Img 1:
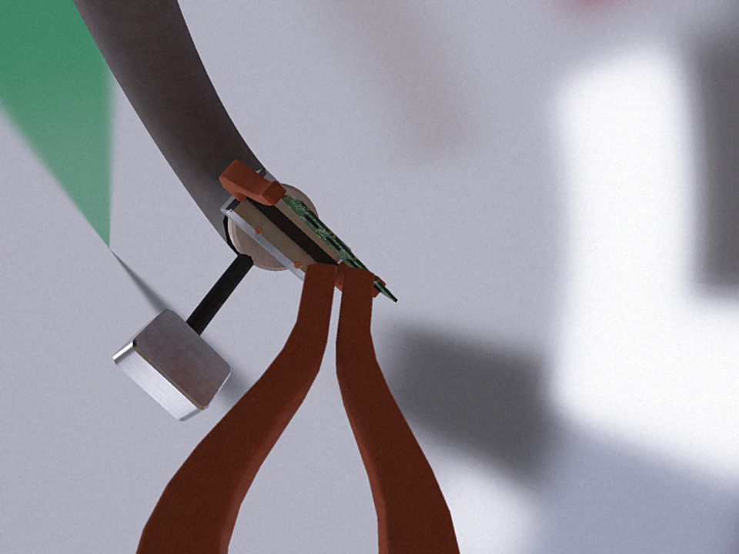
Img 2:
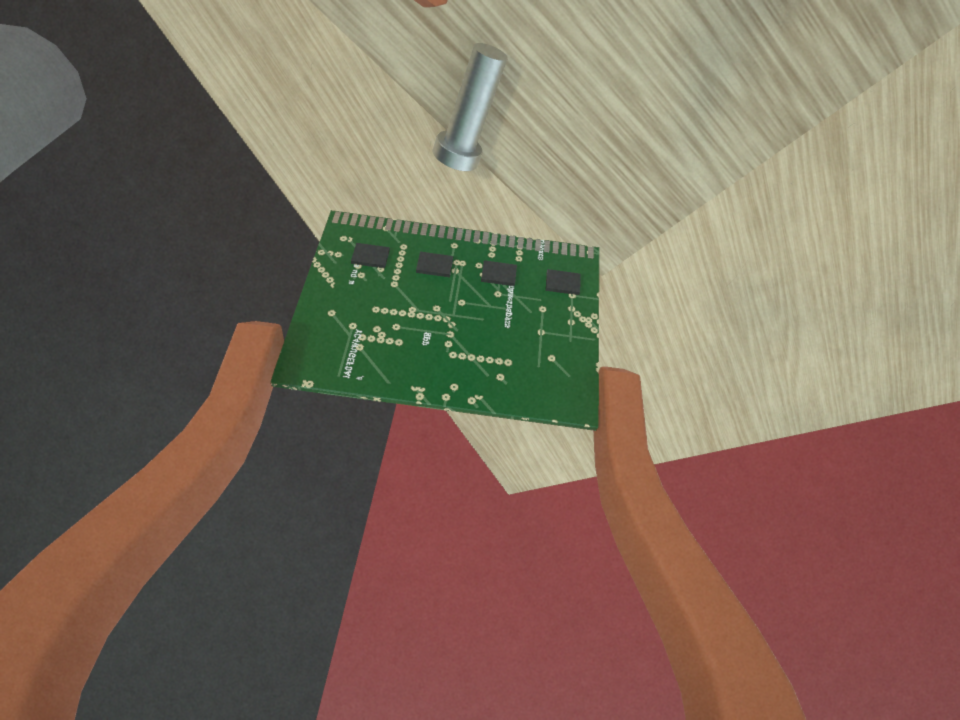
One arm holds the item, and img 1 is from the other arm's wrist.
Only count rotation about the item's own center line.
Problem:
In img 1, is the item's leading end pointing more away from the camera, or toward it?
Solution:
Toward
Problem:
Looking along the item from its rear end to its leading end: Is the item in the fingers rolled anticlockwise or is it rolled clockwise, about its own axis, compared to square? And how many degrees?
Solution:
2.4° anticlockwise
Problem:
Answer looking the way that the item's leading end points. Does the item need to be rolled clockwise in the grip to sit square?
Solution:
Yes
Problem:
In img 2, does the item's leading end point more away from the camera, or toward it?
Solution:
Away
